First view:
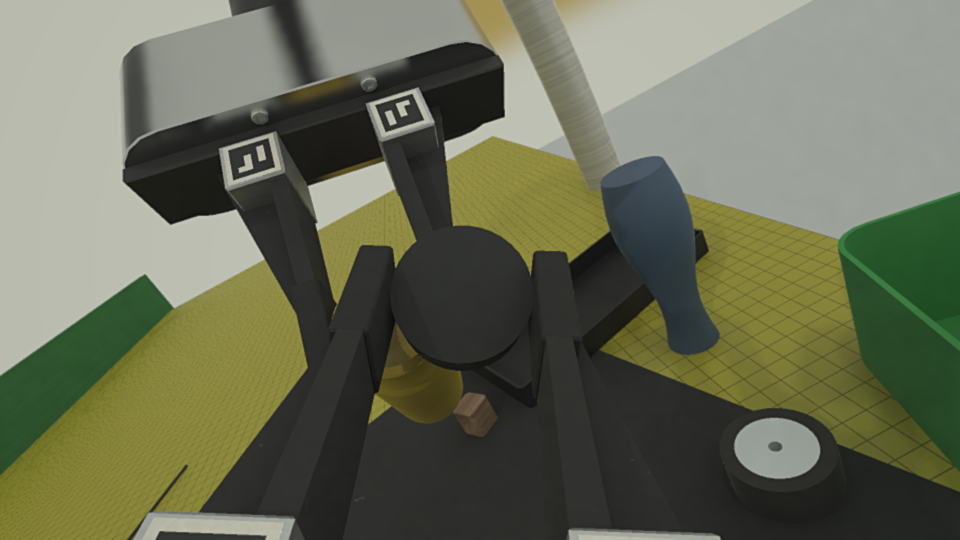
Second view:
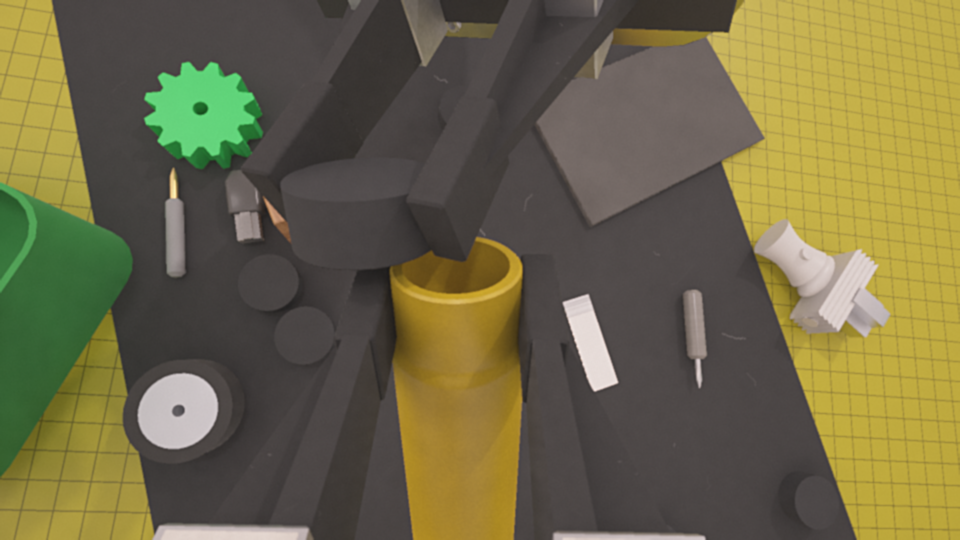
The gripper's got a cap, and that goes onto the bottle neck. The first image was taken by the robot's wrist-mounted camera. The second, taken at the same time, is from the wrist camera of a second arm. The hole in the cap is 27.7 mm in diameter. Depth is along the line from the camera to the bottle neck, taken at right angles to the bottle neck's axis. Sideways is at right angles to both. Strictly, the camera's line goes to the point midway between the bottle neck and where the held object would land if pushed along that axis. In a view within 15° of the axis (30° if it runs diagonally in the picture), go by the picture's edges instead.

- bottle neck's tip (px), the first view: x=386, y=322
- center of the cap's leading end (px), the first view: x=462, y=306
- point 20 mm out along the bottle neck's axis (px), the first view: x=368, y=295
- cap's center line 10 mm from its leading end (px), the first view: x=462, y=295
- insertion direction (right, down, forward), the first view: [0.00, 0.38, 0.93]
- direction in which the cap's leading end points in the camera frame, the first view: [-0.03, 0.31, 0.95]
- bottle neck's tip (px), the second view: x=456, y=264
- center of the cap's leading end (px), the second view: x=369, y=238
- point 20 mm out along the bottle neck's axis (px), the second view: x=453, y=170
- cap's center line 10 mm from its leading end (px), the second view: x=364, y=191
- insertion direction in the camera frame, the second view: [0.00, 0.86, 0.51]
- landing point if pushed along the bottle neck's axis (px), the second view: x=371, y=253
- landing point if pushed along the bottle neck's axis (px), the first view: x=462, y=311
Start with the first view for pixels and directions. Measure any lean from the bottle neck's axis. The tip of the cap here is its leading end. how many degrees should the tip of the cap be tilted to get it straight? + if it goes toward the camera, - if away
+4°
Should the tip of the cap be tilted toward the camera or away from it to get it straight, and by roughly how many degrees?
Toward the camera, 4°
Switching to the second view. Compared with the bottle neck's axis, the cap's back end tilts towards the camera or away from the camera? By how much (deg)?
4° away
